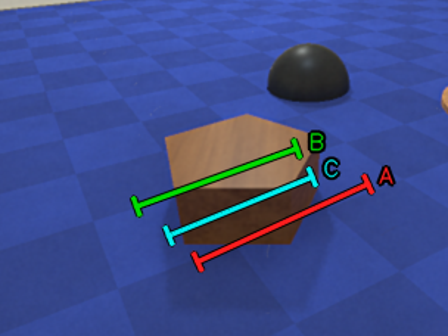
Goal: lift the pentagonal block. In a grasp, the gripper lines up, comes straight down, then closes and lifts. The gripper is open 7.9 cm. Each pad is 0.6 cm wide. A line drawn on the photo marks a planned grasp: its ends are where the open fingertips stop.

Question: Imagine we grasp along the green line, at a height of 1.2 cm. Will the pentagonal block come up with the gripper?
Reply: Yes.
